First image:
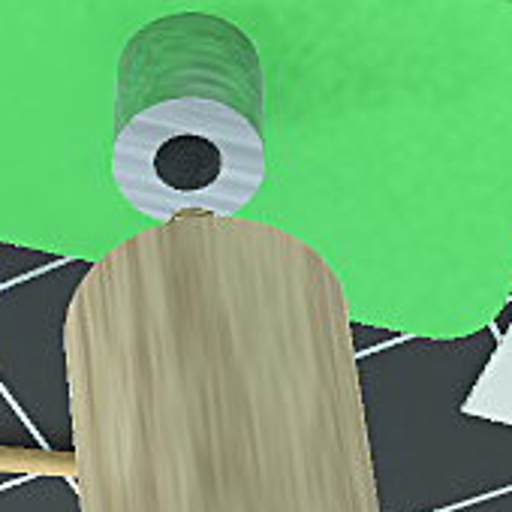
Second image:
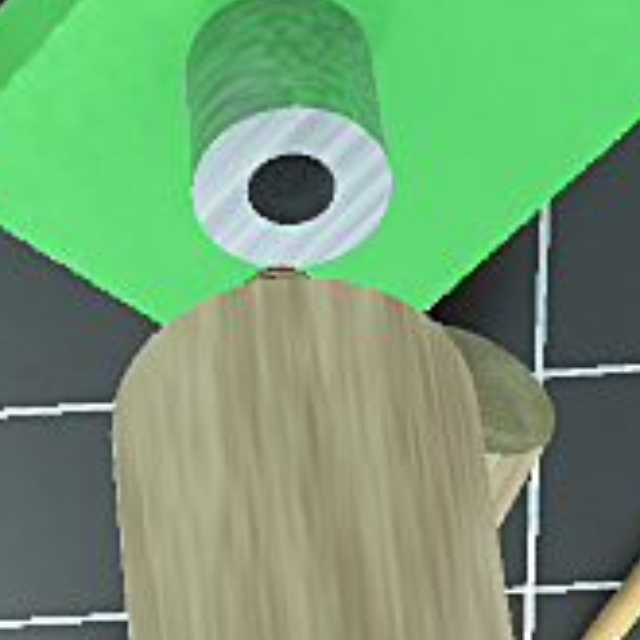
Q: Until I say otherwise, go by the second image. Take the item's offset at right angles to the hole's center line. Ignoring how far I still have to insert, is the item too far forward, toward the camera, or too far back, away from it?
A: It's too far forward.

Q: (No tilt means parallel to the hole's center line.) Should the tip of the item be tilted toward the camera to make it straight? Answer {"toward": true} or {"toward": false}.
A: {"toward": true}

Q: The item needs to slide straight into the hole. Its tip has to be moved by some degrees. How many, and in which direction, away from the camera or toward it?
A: 5 degrees, toward the camera.

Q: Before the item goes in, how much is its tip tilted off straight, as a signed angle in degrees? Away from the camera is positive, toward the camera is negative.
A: +5°

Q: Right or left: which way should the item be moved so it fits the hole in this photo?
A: right

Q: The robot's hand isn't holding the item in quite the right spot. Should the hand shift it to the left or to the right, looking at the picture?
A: It should shift it to the right.
